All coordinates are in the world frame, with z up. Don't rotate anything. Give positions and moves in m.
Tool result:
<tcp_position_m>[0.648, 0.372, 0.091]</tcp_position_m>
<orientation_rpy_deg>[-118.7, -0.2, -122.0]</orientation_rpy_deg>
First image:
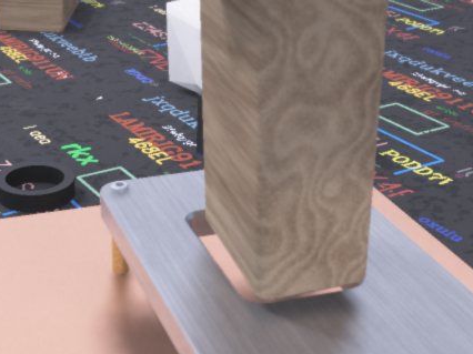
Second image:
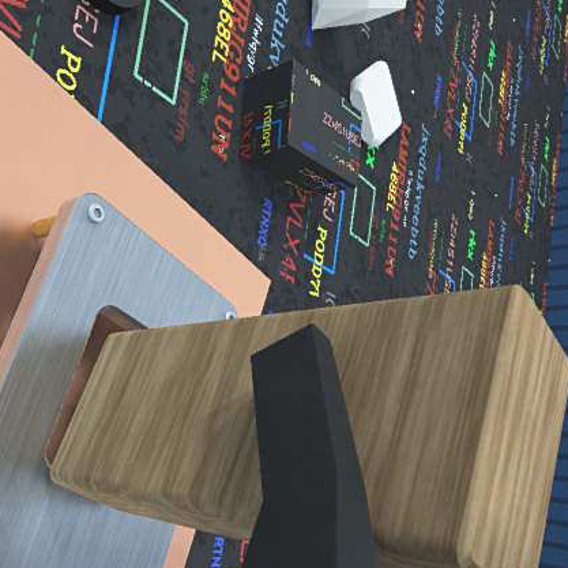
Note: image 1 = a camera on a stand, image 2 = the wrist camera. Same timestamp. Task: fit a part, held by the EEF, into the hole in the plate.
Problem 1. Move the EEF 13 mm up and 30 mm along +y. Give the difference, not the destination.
[0.000, 0.030, 0.013]
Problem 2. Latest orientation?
[-118.7, -0.2, -122.0]
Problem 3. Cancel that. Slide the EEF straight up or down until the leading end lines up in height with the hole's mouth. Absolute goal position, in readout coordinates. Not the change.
[0.648, 0.372, 0.089]
